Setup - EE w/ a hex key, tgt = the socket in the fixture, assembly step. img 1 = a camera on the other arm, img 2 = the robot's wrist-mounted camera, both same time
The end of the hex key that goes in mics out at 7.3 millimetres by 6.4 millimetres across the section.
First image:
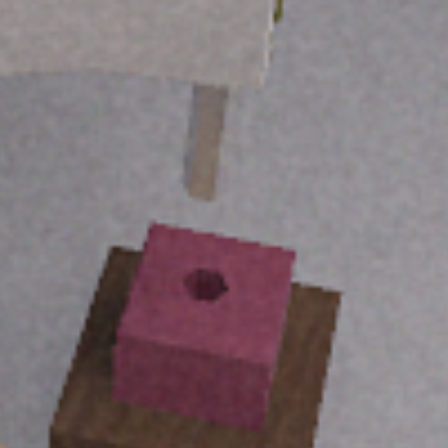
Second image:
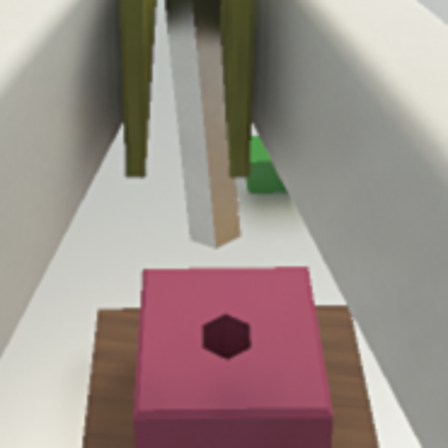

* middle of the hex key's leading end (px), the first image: [204, 188]
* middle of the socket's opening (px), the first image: [205, 285]
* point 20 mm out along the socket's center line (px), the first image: [213, 196]
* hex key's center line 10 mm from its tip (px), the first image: [211, 138]
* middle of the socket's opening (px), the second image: [226, 336]
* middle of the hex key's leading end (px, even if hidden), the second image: [215, 230]
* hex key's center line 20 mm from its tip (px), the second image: [202, 96]
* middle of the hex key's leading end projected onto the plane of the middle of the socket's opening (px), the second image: [216, 346]
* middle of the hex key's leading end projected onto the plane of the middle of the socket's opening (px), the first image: [196, 276]

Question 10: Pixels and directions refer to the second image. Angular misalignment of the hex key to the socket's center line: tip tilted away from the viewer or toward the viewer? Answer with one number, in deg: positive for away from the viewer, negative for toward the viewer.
-1

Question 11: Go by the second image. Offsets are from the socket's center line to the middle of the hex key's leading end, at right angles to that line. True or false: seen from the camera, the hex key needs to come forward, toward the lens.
False

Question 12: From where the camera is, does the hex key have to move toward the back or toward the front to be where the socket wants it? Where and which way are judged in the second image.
back

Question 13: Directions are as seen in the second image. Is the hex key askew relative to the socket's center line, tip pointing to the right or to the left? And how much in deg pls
4 degrees right
